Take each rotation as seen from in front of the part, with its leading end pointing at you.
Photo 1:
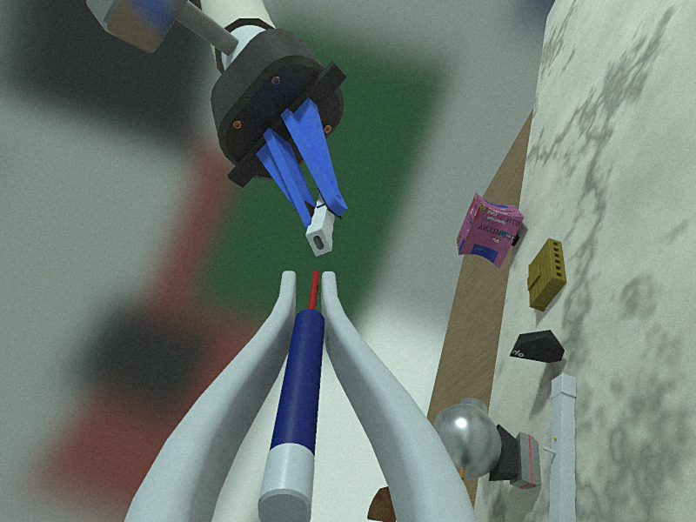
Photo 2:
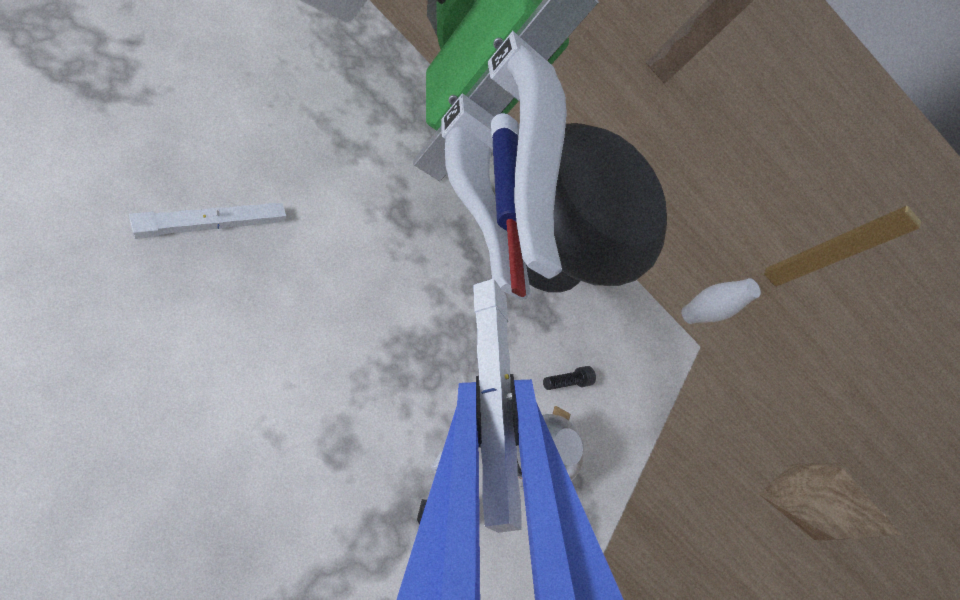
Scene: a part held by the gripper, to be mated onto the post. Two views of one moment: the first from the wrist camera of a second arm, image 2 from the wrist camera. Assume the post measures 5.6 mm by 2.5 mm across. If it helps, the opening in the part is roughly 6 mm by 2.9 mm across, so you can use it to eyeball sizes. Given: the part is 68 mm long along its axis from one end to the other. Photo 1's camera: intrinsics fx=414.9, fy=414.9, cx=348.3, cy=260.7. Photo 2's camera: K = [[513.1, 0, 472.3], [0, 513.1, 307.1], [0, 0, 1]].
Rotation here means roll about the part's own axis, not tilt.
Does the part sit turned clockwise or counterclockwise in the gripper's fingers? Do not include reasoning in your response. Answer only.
clockwise
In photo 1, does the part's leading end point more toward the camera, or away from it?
toward
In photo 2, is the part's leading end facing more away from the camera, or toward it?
away
